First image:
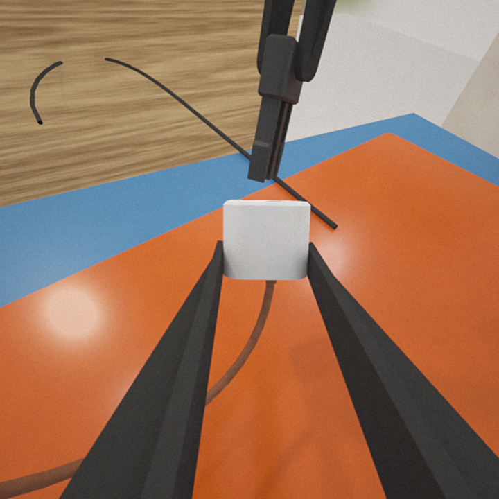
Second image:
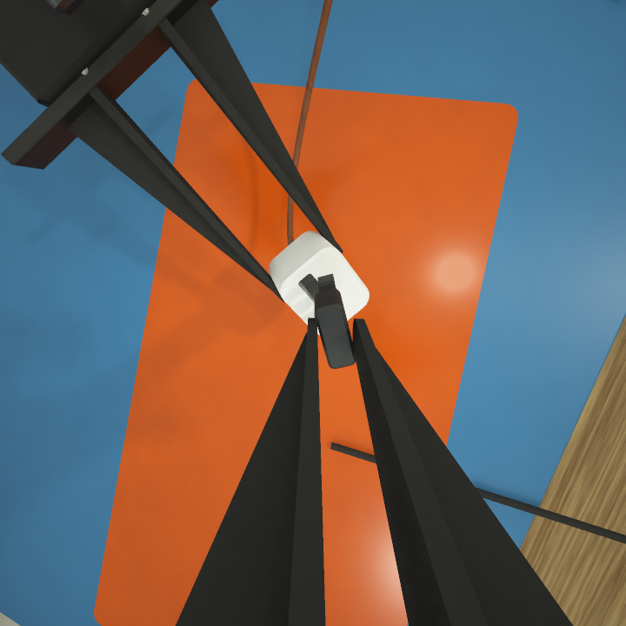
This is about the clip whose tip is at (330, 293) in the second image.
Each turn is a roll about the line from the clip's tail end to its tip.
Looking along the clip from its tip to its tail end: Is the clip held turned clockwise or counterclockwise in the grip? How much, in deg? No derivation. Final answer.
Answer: clockwise, 16.0°
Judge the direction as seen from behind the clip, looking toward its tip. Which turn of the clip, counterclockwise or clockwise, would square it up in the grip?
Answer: clockwise
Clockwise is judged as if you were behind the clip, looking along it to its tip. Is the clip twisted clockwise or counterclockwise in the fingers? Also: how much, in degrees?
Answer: counterclockwise, 16.0°
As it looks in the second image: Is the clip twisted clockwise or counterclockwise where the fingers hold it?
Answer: counterclockwise
